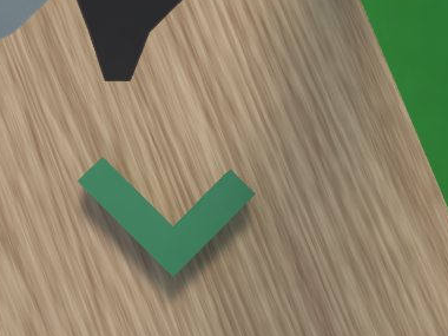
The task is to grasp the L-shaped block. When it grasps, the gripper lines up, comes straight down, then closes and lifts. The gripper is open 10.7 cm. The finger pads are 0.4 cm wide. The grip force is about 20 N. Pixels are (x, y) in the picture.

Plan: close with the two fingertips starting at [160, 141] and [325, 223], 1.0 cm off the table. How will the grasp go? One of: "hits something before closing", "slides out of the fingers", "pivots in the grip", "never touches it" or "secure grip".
slides out of the fingers
